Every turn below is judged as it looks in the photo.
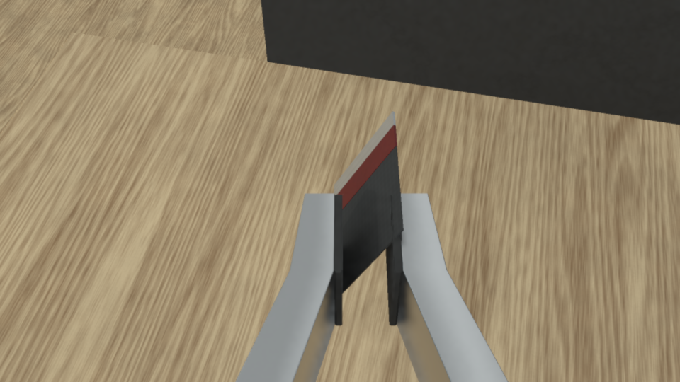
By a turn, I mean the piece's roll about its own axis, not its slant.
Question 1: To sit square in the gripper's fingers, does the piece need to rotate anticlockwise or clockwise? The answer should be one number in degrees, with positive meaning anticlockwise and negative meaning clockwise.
28
